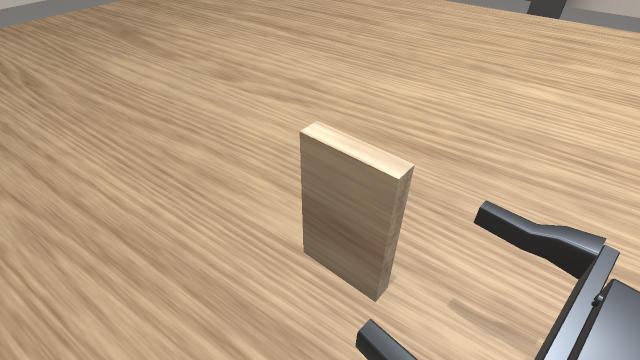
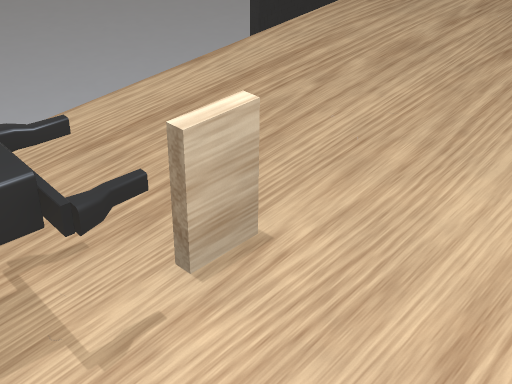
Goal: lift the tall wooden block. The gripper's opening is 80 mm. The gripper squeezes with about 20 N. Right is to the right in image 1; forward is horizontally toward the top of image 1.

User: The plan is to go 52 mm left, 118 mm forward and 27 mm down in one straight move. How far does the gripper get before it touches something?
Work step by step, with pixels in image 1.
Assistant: Path of the gripper's tip: (430, 263) to (311, 151)
Height above the table: 90 mm to 63 mm
After 88 mm, the body of the gripper hits the tall wooden block at (391, 215).
Answer: About 88 mm
